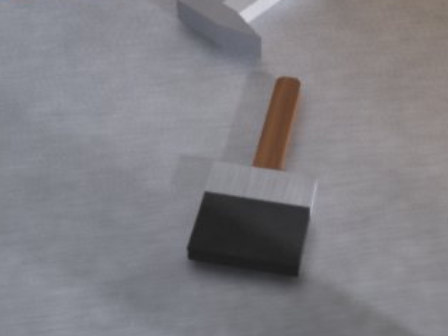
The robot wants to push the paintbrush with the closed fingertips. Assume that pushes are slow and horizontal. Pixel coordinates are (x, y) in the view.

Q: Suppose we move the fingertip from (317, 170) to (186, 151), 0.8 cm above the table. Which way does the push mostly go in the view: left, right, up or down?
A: left

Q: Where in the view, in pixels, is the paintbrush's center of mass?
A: (262, 187)

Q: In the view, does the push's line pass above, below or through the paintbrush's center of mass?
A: Above it

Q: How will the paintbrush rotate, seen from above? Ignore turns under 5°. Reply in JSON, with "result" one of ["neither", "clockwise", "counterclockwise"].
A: {"result": "counterclockwise"}
